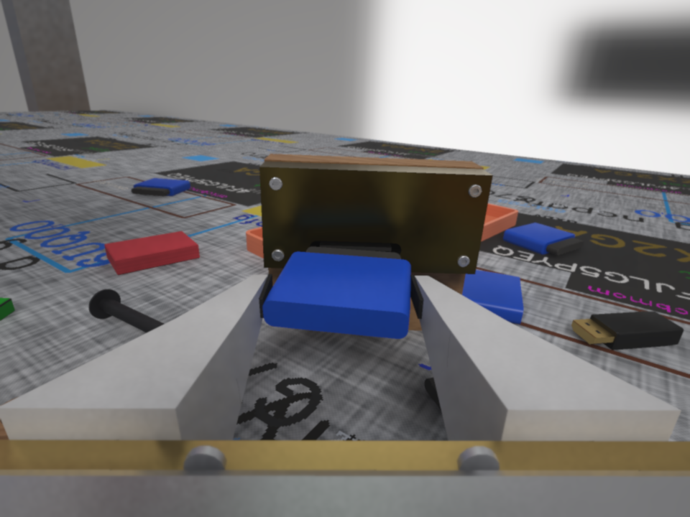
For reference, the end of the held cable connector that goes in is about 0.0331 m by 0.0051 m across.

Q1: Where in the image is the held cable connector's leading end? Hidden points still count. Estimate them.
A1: x=353, y=255
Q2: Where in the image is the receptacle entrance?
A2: x=355, y=249
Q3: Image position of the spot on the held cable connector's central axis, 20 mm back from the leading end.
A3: x=344, y=285
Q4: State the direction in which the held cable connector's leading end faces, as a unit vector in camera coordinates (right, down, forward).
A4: [0.15, -0.46, 0.88]
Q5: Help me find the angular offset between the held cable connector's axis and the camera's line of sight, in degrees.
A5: 28
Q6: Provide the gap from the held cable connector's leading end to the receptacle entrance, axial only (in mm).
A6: 8.2
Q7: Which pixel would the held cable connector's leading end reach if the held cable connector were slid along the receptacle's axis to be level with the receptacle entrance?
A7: x=352, y=247
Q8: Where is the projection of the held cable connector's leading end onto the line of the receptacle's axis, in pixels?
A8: x=356, y=257
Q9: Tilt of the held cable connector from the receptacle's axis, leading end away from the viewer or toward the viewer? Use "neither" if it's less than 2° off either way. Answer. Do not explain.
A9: Toward
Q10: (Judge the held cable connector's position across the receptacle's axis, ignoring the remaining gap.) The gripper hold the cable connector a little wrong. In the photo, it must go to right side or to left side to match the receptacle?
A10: Right side
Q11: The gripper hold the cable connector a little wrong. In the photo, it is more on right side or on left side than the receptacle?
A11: Left side
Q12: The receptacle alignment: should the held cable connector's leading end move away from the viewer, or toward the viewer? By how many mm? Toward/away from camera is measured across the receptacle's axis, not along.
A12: 0.9 mm away
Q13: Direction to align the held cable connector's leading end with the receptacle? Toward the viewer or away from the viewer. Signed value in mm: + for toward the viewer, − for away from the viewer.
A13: -0.9
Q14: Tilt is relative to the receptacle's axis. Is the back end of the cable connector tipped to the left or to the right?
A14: left
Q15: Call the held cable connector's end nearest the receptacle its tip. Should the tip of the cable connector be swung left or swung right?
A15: It should be swung left.
